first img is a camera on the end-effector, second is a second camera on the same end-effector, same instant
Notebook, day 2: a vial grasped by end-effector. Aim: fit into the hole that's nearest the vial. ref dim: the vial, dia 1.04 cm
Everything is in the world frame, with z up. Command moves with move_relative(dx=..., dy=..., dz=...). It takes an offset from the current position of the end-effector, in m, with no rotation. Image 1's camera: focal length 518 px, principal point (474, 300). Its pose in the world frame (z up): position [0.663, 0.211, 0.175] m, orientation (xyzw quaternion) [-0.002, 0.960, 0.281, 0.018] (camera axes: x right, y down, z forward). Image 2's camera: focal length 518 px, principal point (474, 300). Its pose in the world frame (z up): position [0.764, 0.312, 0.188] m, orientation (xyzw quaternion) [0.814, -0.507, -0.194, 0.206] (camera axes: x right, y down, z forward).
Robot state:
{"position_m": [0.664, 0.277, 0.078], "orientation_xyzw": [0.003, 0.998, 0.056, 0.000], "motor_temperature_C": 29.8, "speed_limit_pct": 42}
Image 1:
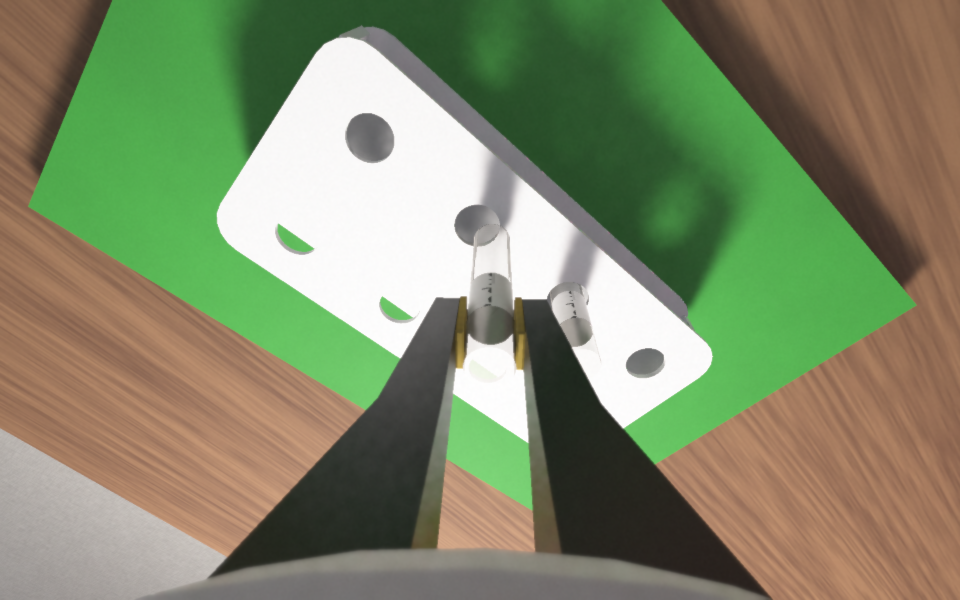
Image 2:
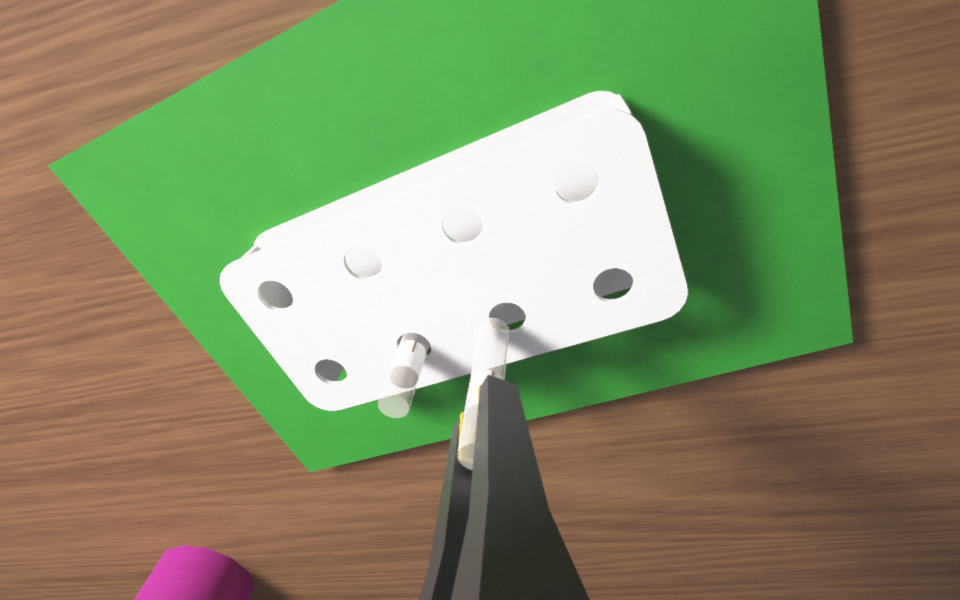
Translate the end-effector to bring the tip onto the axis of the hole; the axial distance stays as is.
move_relative(dx=0.004, dy=-0.003, dz=0.000)

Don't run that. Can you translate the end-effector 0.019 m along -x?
move_relative(dx=-0.019, dy=0.000, dz=0.000)

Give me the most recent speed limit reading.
42%
